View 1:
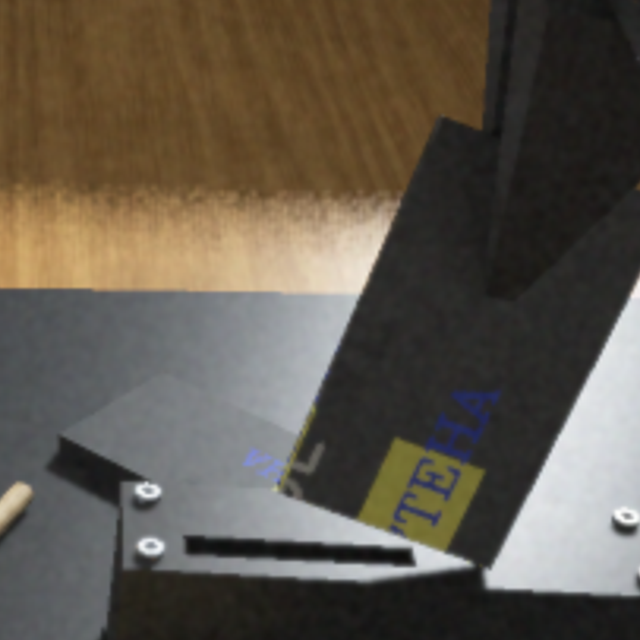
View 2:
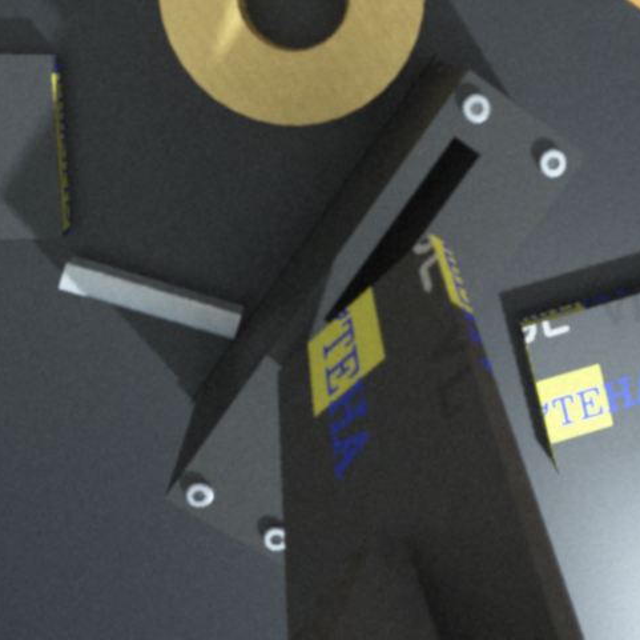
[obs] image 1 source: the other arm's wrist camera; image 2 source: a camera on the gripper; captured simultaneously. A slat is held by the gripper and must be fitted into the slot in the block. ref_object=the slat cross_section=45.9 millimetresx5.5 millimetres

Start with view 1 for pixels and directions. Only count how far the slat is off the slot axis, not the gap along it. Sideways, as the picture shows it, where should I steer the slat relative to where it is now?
Further left
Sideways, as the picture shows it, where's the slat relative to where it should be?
Too far right
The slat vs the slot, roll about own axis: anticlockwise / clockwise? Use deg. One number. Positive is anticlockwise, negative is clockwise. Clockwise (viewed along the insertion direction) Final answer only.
-5
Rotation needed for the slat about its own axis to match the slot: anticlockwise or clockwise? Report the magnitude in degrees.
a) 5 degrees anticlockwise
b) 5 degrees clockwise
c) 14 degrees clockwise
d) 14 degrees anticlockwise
a
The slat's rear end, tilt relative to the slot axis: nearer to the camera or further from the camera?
further
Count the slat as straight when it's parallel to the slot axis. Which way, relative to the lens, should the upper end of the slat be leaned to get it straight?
Toward the lens
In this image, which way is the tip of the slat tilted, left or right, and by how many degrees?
Left, 12 degrees
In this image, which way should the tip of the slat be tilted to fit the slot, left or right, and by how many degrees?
Right, 12 degrees
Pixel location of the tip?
(383, 528)
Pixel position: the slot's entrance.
(299, 551)
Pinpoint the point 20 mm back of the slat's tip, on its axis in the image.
(426, 436)
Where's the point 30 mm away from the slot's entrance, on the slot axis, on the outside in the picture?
(324, 425)
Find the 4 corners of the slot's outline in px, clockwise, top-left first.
(183, 535), (412, 547), (417, 567), (184, 555)
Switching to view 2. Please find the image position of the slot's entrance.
(400, 238)
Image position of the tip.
(359, 311)
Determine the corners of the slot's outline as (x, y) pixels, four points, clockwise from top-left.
(454, 135), (481, 154), (349, 336), (322, 319)
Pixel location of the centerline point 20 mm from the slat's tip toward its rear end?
(373, 391)
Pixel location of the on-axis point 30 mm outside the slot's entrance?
(420, 288)
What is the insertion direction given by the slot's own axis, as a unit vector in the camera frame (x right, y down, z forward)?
[-0.08, -0.18, 0.98]
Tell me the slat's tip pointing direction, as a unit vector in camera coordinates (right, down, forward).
[-0.14, -0.55, 0.82]
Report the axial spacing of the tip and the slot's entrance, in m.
0.0067
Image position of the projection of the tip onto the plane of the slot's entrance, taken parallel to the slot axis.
(357, 299)
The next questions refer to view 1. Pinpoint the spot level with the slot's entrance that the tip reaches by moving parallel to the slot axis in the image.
(376, 554)
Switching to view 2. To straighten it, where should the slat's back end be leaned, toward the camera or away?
It should be leaned toward the camera.
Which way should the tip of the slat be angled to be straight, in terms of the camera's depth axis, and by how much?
Away from the camera, 24°
